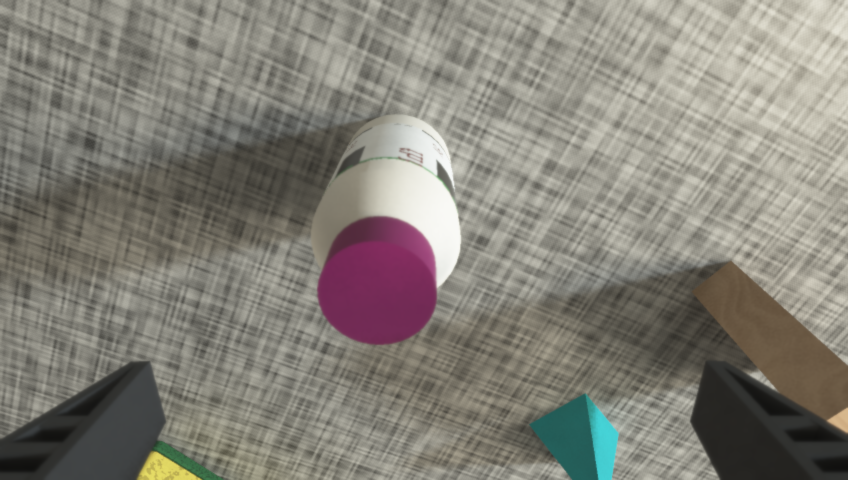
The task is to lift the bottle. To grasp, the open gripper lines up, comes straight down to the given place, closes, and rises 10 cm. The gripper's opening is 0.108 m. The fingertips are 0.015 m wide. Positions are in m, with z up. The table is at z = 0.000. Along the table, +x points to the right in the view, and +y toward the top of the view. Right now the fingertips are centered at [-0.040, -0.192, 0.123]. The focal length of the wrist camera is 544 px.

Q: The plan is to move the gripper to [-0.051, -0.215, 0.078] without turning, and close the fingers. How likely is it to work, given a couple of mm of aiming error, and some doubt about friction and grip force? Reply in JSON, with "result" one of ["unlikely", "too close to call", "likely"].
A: {"result": "unlikely"}

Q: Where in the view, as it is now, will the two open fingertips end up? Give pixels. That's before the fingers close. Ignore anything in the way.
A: [205, 351] and [573, 351]
